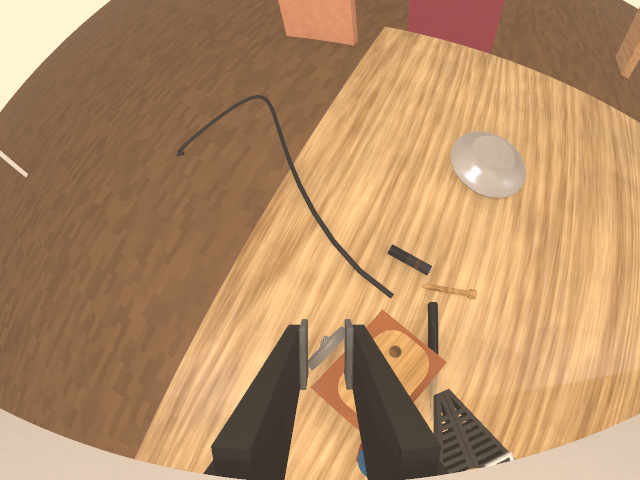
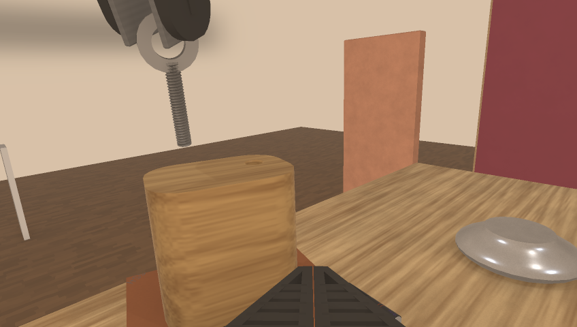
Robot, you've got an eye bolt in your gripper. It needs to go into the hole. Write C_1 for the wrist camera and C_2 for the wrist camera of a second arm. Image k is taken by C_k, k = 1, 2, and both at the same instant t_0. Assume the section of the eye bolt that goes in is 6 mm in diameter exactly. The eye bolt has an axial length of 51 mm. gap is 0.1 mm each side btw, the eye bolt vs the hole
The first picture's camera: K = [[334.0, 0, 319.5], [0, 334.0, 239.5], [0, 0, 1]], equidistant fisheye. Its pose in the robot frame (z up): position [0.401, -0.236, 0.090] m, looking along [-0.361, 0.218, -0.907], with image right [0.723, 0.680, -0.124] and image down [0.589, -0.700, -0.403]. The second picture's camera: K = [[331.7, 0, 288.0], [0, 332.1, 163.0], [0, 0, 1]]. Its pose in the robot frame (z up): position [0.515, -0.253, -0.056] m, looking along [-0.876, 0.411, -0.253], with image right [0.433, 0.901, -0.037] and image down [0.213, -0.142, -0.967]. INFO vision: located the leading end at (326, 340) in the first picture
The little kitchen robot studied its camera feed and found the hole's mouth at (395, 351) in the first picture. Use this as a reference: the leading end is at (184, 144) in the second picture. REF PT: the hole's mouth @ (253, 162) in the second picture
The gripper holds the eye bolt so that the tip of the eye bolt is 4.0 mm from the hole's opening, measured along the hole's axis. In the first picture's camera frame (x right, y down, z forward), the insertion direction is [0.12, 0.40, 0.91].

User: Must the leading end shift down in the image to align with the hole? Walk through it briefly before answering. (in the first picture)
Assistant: Leading end at (326, 340), hole at (395, 351)
Gap along the axis ≈ 4.0 mm
Pushed straight in, it lands at (327, 341)
Its miss has a component of 12.5 px up in the image
Scale that way ≈ 1.88 px/mm
Offset = 12.5 / 1.88 = 6.6 mm
Answer: Yes

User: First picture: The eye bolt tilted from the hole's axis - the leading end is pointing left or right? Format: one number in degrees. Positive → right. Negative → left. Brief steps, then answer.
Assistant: Leading end at (326, 340)
50 mm back along its center line: (326, 350)
If it were straight, that would be at (312, 325)
The difference has a component of 13.9 px right
At about 2.7 px/mm, that's 13.9 / 2.7 = 5.1 mm
Its tail end leans asin(5.1 / 50) = 6° that way, so its leading end points left
Answer: -6

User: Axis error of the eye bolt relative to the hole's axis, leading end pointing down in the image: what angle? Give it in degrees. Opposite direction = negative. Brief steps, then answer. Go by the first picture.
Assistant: Leading end at (326, 340)
50 mm back along its center line: (326, 350)
If it were straight, that would be at (312, 325)
The difference has a component of 24.5 px down in the image
At about 2.66 px/mm, that's 24.5 / 2.66 = 9.2 mm
Its tail end leans asin(9.2 / 50) = 11° that way, so its leading end points up in the image
Answer: -11
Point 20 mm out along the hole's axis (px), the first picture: (399, 348)
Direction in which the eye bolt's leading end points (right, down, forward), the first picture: [0.02, 0.23, 0.97]
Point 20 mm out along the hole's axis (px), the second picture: (250, 106)
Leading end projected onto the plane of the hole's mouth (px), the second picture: (185, 153)
